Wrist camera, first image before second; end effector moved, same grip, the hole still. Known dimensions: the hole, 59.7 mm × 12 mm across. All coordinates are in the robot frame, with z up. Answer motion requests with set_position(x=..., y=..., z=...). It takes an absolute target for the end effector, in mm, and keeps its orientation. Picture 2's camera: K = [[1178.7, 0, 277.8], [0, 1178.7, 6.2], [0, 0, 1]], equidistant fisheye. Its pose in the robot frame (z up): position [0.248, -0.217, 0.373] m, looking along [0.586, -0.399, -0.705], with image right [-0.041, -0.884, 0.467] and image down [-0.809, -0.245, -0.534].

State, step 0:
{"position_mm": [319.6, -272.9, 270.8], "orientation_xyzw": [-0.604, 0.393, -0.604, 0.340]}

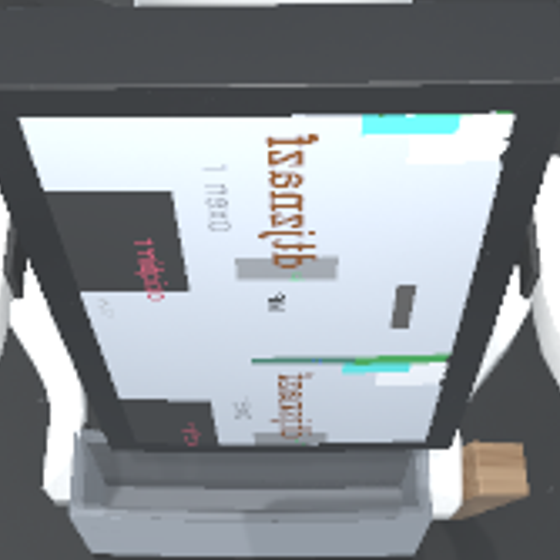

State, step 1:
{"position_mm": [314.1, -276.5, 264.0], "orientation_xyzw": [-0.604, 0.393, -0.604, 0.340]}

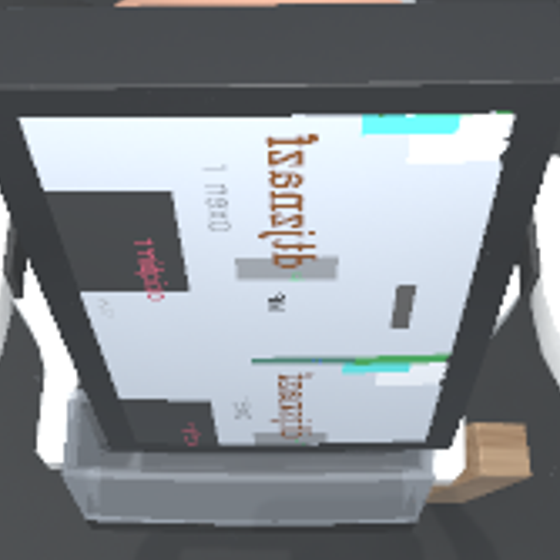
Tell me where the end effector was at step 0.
[319.6, -272.9, 270.8]
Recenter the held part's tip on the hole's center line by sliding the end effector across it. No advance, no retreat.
set_position(x=314.1, y=-271.5, z=261.4)
